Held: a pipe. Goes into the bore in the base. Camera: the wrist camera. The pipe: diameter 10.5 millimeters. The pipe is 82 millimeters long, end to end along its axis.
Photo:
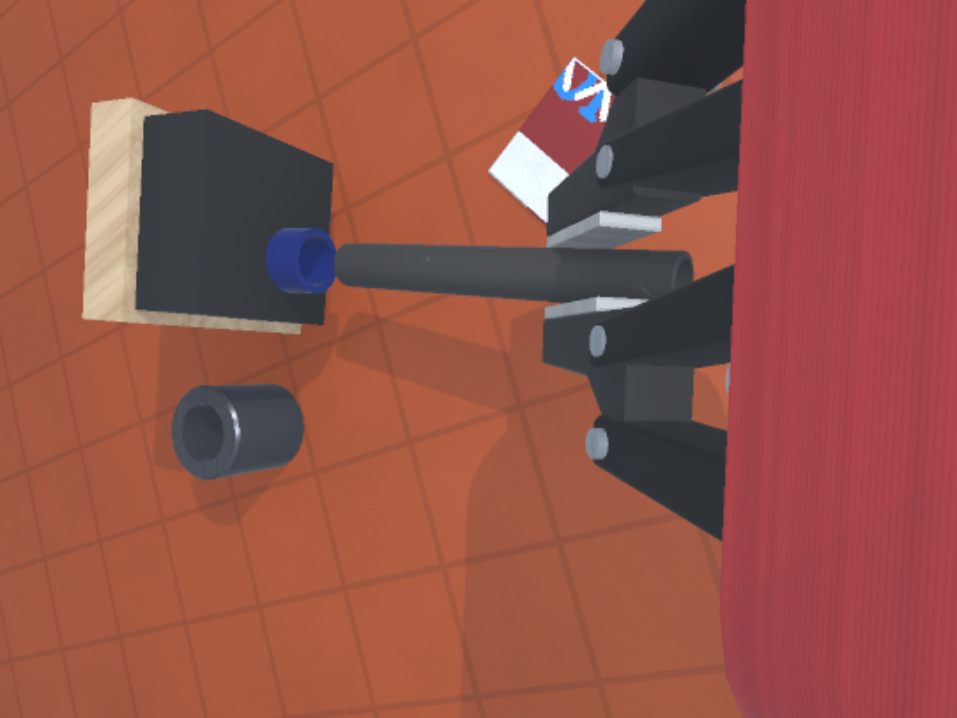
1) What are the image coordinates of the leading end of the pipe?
(350, 264)
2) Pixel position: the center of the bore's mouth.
(316, 261)
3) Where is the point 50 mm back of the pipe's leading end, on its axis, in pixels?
(525, 273)
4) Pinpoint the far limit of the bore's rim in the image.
(333, 261)
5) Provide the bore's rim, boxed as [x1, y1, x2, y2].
[299, 236, 333, 286]
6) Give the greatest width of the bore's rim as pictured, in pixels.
50 px
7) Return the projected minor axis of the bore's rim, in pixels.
34 px
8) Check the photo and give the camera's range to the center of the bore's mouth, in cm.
16.4 cm
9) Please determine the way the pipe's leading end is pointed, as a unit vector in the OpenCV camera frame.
[-0.83, -0.13, 0.55]
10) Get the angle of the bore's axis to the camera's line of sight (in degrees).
49°
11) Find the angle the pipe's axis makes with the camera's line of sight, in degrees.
43°
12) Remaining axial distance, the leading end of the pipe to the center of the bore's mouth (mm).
5.9 mm
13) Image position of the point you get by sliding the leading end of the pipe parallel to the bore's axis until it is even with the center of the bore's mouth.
(331, 264)
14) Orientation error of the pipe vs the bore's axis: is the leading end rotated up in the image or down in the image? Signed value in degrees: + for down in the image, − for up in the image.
-1
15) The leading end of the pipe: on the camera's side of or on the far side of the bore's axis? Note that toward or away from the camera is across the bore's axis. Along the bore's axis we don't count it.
far side
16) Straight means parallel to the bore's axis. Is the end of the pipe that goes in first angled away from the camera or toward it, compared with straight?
away
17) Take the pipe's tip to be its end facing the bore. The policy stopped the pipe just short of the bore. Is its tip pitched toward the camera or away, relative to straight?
Its tip is pitched away from the camera.
